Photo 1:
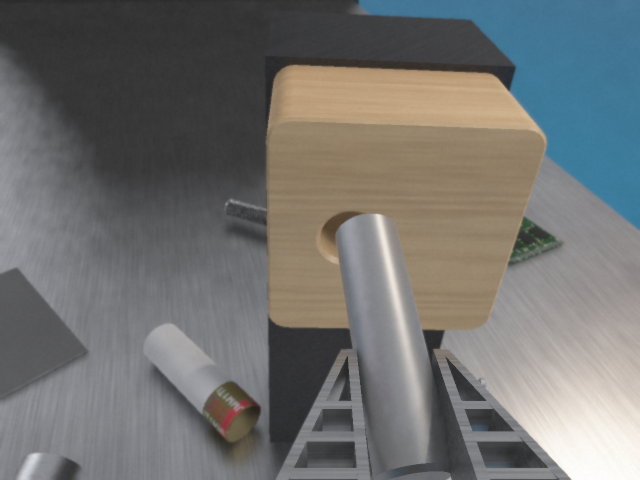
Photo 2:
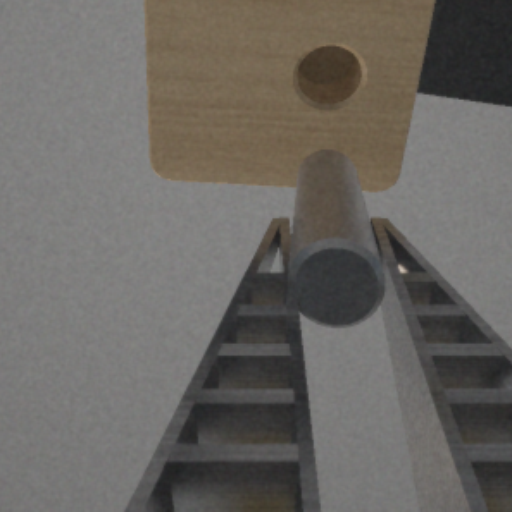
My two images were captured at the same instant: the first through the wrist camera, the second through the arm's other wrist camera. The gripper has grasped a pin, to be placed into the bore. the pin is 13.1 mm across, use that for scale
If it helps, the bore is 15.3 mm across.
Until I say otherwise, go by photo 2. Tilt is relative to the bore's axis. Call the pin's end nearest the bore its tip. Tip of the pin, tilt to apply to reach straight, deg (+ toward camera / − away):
18°

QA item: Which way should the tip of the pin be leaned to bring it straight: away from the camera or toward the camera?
The tip should be leaned 18° toward the camera.

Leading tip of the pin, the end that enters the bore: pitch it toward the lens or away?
Toward the lens

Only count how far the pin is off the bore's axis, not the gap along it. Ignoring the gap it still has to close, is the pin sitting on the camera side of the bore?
No

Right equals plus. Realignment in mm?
5 mm

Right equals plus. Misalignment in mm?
-5 mm
